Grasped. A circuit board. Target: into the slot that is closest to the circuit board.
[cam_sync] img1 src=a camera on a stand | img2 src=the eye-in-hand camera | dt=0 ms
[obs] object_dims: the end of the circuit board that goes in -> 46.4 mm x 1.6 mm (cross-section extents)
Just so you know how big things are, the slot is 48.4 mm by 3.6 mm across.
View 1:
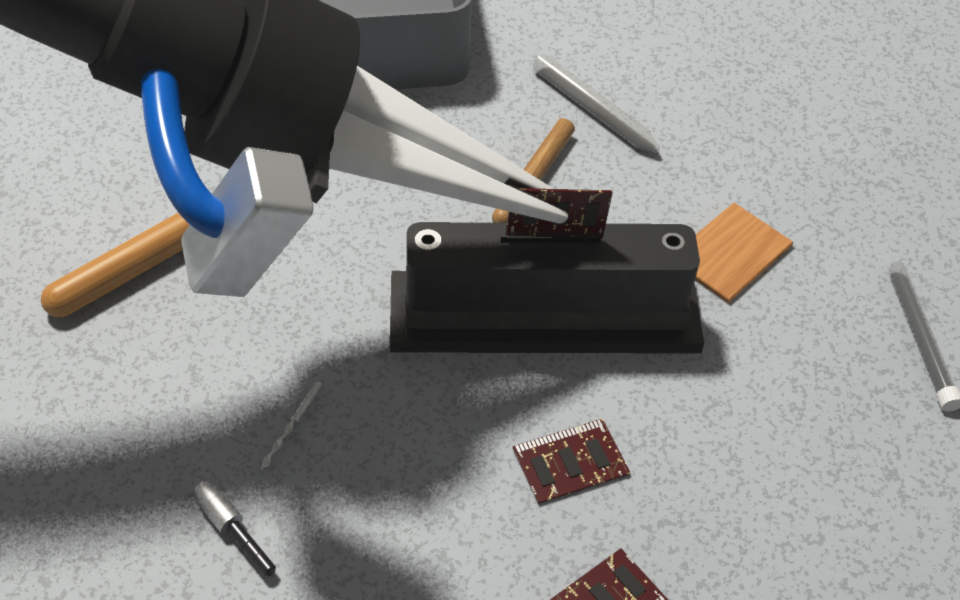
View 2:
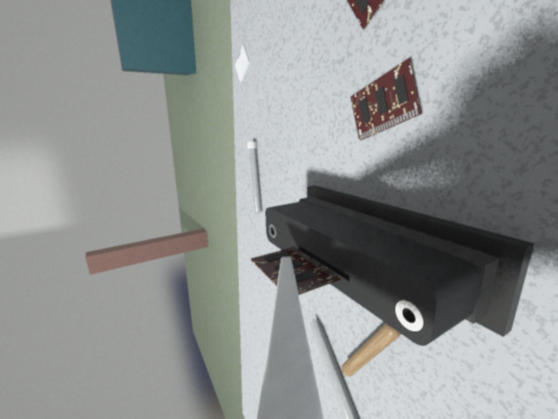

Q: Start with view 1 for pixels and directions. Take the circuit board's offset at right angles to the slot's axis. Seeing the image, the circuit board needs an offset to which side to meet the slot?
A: The left
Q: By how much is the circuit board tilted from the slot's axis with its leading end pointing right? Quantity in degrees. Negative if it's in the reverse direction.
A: -2
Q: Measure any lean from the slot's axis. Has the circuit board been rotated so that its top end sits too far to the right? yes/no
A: yes
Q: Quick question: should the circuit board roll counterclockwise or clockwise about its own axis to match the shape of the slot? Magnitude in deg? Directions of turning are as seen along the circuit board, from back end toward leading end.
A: 1° clockwise
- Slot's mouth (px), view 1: x=551, y=240
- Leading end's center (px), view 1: x=554, y=236
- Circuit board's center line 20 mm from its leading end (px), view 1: x=559, y=207
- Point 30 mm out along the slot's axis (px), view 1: x=556, y=197
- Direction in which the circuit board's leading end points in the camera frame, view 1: [-0.07, 0.63, 0.77]
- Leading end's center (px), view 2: x=314, y=261
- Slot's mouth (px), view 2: x=320, y=260
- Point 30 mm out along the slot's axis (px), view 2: x=276, y=274
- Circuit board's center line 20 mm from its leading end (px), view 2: x=285, y=270
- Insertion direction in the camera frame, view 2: [0.86, -0.17, 0.48]
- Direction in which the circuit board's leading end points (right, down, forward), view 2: [0.88, -0.17, 0.45]
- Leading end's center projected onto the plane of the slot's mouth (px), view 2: x=319, y=259
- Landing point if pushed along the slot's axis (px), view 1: x=553, y=240
